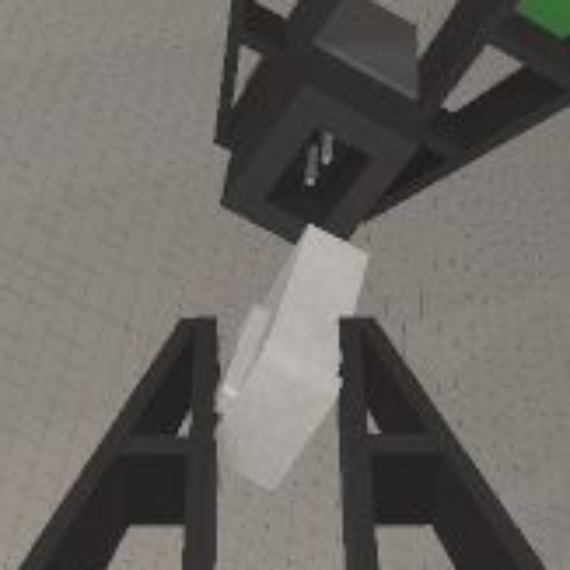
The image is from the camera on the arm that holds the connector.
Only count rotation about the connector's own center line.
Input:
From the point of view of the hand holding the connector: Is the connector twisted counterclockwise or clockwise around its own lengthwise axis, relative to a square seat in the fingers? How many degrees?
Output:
Clockwise, 25.8°
